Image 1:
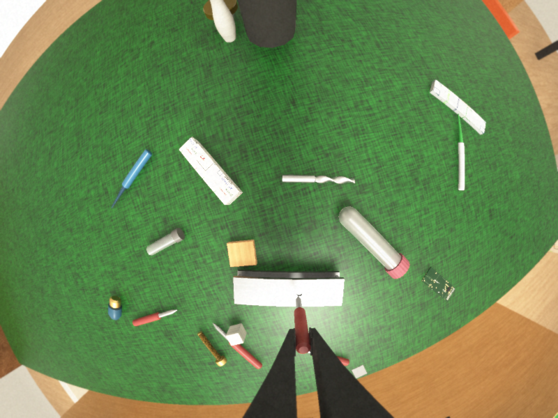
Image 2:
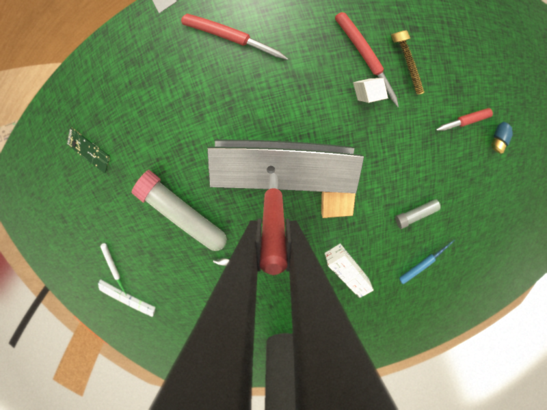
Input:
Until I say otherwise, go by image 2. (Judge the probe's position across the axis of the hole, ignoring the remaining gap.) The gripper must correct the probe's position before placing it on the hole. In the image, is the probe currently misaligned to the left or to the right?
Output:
To the right
